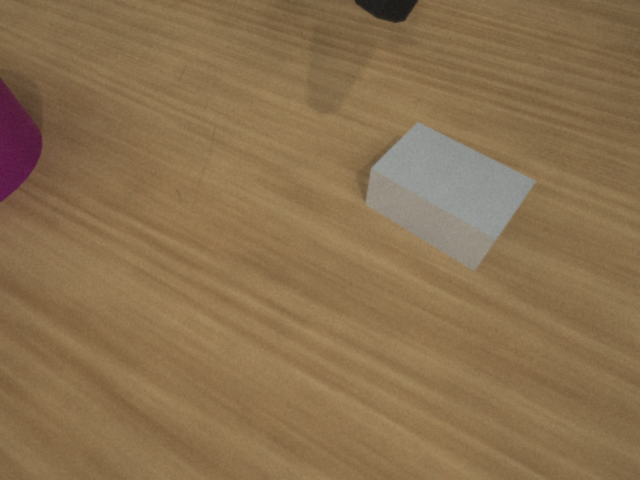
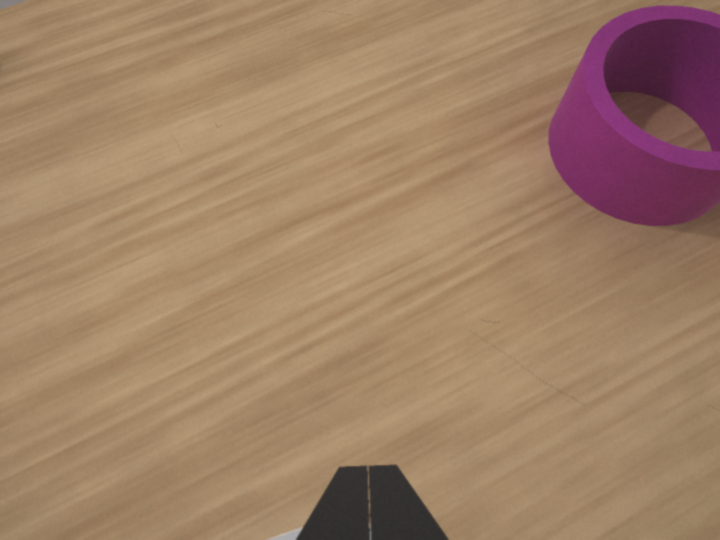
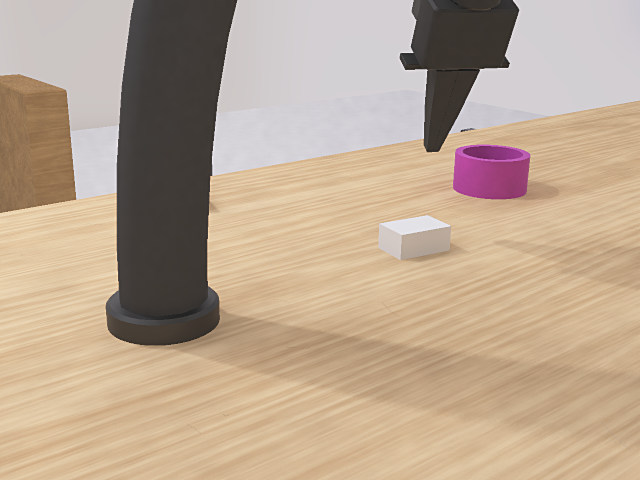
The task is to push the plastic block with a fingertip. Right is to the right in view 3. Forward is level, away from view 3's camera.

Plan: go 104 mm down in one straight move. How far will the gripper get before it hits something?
About 70 mm
